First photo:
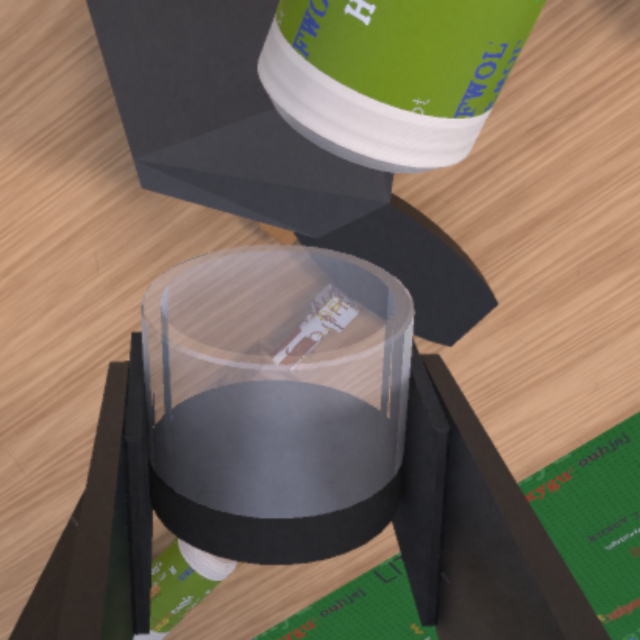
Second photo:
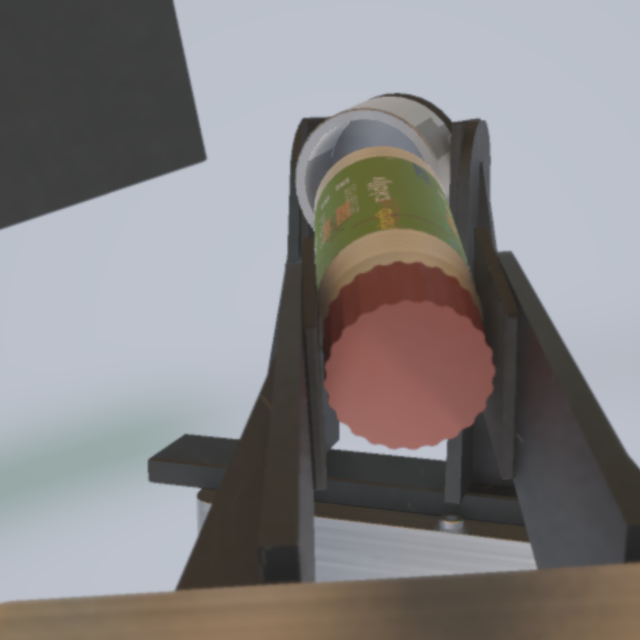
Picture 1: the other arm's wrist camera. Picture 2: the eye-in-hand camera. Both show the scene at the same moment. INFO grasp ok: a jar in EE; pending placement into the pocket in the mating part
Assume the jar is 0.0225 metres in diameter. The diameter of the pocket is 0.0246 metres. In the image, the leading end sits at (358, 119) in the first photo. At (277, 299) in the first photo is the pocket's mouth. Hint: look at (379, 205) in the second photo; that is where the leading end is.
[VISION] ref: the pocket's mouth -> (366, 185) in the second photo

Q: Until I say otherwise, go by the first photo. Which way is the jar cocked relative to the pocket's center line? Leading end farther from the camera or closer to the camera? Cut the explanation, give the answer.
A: farther

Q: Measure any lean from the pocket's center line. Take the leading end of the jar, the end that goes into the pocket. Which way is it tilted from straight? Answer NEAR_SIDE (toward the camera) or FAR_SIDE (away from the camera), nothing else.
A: FAR_SIDE

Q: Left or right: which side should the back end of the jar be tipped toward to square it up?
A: Left

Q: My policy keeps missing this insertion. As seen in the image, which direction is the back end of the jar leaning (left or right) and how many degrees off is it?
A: Right, 19.4 degrees

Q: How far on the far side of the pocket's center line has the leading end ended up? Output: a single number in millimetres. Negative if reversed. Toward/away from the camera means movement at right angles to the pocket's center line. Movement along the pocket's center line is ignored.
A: +1.2
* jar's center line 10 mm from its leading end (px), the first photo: (398, 27)
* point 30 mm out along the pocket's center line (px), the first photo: (280, 12)
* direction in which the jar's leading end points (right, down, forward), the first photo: [-0.31, 0.72, 0.61]
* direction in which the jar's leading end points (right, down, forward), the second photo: [-0.04, -0.47, 0.88]
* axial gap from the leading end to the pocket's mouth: 19.3 mm
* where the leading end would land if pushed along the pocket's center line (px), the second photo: (406, 184)
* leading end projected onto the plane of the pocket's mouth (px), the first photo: (350, 296)

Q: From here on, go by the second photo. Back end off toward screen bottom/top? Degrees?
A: Toward screen bottom, 8.1°

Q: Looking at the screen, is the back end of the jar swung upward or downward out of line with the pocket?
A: downward
